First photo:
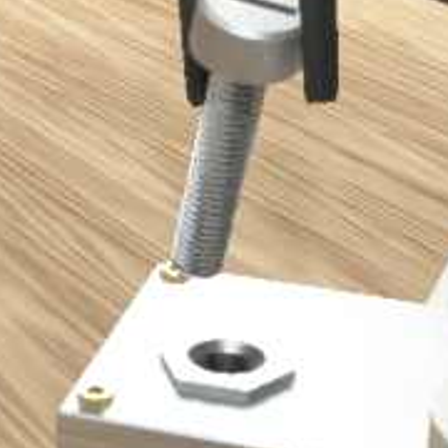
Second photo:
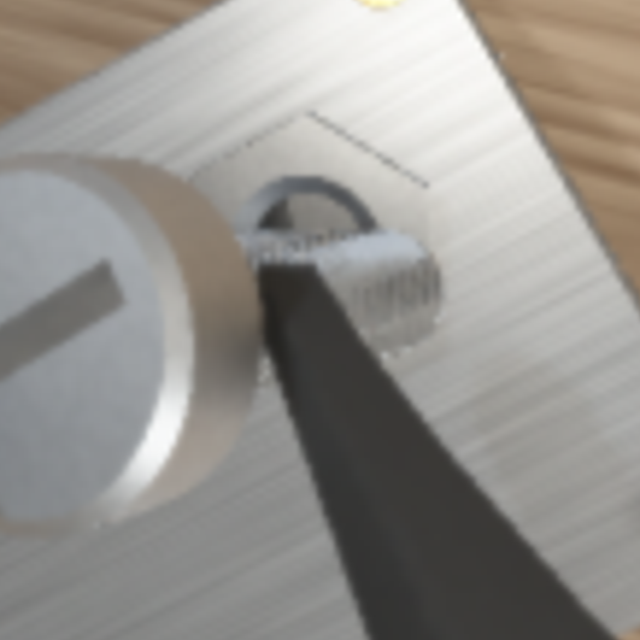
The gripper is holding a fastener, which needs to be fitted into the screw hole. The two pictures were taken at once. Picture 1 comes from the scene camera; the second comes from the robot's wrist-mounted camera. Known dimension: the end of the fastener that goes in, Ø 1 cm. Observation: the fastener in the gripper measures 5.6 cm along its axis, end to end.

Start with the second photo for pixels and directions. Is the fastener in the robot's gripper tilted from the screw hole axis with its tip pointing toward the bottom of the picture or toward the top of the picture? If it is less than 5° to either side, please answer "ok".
Down

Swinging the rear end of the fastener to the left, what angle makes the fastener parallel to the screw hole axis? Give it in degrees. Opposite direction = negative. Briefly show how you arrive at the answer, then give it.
Tip at (390, 290)
50 mm back along its center line: (80, 332)
If it were straight, that would be at (339, 486)
The difference has a component of 266.6 px to the left
At about 18.7 px/mm, that's 266.6 / 18.7 = 14.3 mm
Its rear end leans asin(14.3 / 50) = 17° that way, so its tip points to the right
Final answer: -17
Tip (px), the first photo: (196, 263)
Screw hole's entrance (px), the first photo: (226, 356)
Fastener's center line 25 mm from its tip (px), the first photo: (221, 155)
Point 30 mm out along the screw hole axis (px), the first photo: (237, 205)
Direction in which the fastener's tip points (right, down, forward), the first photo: [-0.14, 0.73, 0.67]
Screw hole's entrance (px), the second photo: (305, 255)
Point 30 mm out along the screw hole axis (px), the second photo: (263, 326)
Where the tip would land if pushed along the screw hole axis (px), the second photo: (398, 257)
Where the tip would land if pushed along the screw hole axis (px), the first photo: (191, 340)
